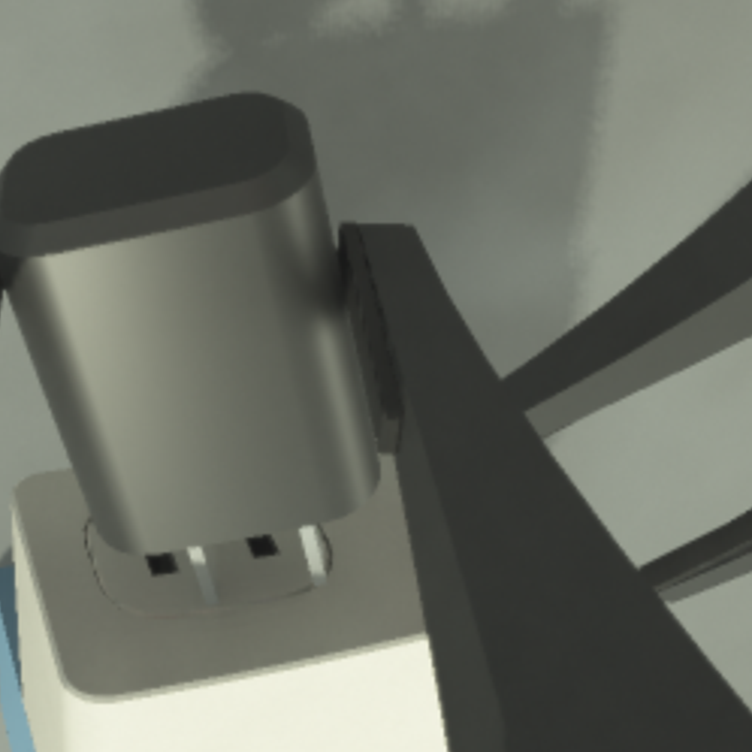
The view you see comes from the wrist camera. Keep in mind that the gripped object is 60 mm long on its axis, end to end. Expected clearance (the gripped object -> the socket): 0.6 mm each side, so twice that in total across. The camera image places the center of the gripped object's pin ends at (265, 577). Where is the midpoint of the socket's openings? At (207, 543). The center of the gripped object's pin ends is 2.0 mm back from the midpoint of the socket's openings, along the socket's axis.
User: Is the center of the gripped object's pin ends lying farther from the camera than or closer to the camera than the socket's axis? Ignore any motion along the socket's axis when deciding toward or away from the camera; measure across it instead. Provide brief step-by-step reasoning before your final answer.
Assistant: Tip at (265, 577), socket at (207, 543)
Gap along the axis ≈ 2.0 mm
Pushed straight in, it lands at (264, 589)
Its miss has a component of 42.4 px closer to the camera
Scale that way ≈ 5.61 px/mm
Offset = 42.4 / 5.61 = 7.6 mm
Answer: closer

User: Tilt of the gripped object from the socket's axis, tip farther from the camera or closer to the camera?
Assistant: farther

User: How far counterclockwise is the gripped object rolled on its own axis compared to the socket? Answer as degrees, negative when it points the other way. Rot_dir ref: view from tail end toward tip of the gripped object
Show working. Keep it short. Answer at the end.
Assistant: Across its tip, its midline runs from (206, 588) to (324, 566)
Matched to the socket, that would run from (208, 598) to (321, 555)
So it's rolled about 14° clockwise
Answer: -14

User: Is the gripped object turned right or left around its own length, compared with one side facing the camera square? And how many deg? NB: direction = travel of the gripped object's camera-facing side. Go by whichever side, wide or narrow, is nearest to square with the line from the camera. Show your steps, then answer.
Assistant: Across its tip, its midline runs from (206, 588) to (324, 566)
Square to the camera, that would run from (207, 594) to (323, 560)
So it's rolled about 8° left
Answer: 8 degrees left

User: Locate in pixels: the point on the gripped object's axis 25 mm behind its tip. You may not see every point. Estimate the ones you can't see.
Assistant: (221, 427)

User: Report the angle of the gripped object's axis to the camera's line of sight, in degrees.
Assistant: 42

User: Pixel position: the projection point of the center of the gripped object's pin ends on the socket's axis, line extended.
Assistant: (208, 531)
